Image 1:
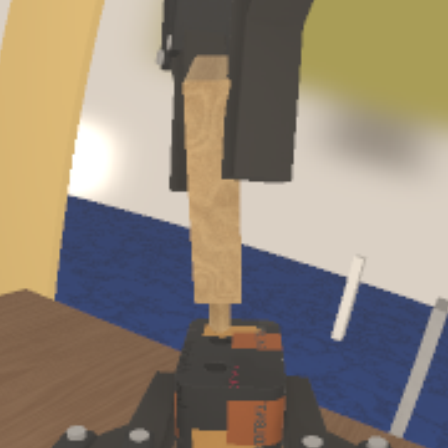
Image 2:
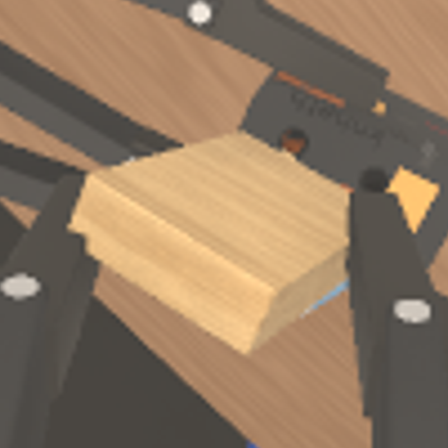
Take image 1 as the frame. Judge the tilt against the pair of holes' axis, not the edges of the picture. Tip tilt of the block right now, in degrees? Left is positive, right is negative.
-2°
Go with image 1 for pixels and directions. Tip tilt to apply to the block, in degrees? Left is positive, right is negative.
+2°
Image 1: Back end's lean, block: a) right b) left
b
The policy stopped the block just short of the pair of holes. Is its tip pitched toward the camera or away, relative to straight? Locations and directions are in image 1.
Its tip is pitched away from the camera.
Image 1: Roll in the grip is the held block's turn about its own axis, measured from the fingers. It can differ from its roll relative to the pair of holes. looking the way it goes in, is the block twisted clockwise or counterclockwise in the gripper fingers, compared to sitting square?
clockwise
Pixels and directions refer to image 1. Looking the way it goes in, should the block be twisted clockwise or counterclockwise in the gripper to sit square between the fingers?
It should be twisted counterclockwise in the gripper.
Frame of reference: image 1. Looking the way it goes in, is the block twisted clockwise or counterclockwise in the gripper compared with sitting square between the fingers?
It's twisted clockwise in the gripper.
